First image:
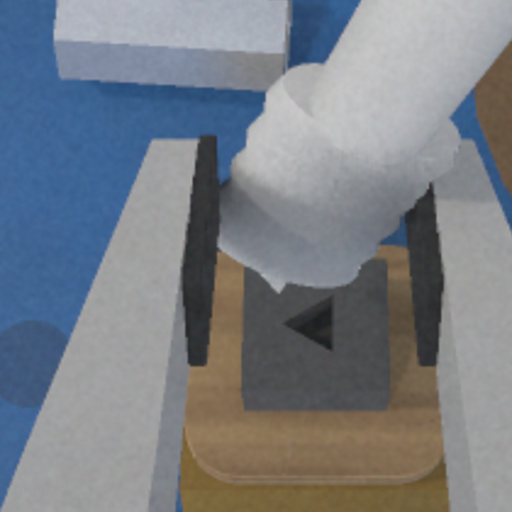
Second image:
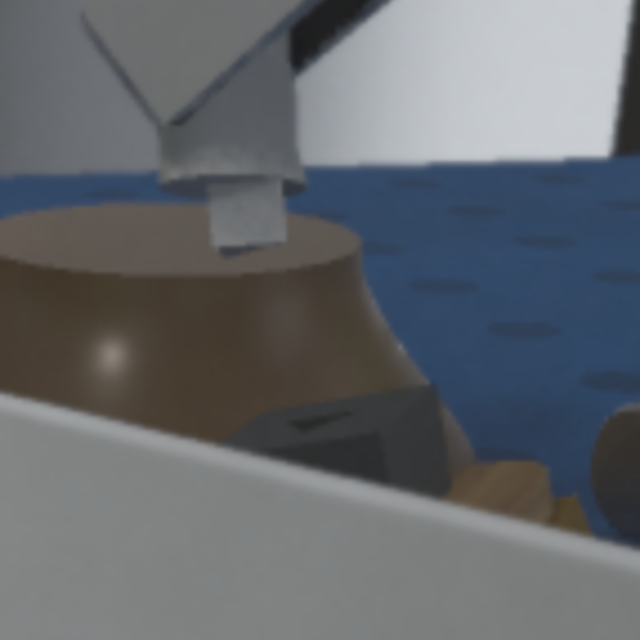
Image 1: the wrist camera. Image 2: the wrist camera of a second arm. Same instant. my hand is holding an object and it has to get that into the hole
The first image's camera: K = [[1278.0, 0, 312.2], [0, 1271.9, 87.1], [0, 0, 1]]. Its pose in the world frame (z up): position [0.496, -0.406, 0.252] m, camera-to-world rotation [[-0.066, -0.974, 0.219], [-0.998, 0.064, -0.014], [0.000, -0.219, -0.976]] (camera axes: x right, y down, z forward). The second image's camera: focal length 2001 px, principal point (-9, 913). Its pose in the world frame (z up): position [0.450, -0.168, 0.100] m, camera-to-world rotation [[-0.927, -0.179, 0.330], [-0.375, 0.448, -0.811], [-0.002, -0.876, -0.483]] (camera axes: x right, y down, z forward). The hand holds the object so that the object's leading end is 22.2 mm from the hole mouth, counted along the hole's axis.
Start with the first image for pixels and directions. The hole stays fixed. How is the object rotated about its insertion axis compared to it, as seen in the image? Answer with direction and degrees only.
clockwise 15 degrees
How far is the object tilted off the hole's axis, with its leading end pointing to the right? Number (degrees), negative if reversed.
-15
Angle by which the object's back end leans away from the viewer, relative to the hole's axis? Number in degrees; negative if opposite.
0
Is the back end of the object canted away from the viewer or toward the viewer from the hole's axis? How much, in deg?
0 deg
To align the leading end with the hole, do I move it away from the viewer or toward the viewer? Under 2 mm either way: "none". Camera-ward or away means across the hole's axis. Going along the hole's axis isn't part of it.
Toward
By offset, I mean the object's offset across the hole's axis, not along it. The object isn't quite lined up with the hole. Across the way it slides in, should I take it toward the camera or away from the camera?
toward
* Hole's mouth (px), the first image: (315, 323)
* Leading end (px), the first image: (269, 261)
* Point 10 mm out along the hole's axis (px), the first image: (315, 304)
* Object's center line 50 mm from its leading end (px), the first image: (368, 116)
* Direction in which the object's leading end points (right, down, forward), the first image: [-0.26, 0.47, 0.84]
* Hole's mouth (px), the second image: (317, 421)
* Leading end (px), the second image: (241, 249)
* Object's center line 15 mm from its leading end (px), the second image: (226, 114)
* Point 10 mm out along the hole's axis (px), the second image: (302, 338)
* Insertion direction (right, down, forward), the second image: [0.24, 0.90, 0.36]
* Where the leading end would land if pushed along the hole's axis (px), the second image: (278, 439)
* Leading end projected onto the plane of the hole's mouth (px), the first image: (273, 307)
